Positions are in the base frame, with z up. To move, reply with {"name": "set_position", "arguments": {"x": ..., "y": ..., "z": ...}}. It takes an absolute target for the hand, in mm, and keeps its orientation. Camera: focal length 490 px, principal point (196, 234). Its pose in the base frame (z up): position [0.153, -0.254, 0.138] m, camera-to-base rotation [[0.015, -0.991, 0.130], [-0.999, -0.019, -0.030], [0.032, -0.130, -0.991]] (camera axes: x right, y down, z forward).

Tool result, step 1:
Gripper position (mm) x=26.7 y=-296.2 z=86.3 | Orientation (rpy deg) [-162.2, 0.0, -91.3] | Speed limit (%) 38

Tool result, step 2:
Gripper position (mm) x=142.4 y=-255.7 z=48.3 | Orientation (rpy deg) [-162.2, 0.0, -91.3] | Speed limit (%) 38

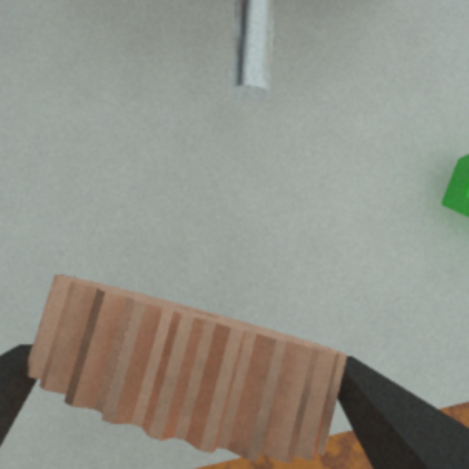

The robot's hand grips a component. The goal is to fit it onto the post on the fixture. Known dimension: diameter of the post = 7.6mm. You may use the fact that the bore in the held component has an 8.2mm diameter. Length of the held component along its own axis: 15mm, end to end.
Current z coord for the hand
48.3 mm

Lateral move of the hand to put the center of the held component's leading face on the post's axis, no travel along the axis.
{"name": "set_position", "arguments": {"x": 142.0, "y": -261.7, "z": 49.2}}

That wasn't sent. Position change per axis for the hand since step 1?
x=115.7 y=40.5 z=-38.0
